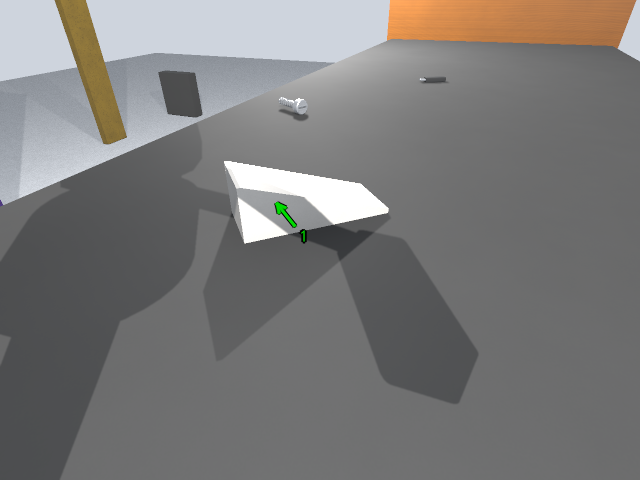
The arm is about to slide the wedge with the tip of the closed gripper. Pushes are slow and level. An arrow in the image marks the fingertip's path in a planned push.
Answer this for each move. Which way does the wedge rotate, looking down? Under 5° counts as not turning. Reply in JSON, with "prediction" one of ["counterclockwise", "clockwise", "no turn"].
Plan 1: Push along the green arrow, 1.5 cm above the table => {"prediction": "clockwise"}
